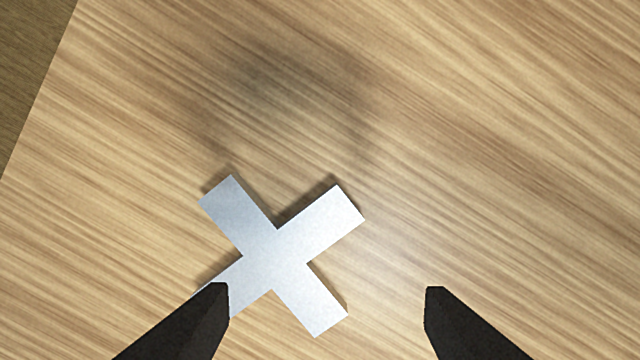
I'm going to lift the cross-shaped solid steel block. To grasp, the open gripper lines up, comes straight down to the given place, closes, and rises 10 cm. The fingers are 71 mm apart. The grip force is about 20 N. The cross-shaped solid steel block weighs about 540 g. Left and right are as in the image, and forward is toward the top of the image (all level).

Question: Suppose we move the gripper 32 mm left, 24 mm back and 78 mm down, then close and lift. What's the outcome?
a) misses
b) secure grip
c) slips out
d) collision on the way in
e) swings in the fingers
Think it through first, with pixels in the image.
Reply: Open fingertips: (221, 266) and (332, 268)
Their height above the table: 7 mm
Way in: a finger hits the cross-shaped solid steel block at (212, 280).
Answer: d

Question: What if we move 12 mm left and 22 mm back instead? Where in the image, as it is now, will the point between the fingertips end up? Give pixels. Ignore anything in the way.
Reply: (293, 358)

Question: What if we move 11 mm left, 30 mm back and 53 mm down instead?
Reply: (306, 298)

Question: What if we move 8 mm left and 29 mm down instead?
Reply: (309, 267)
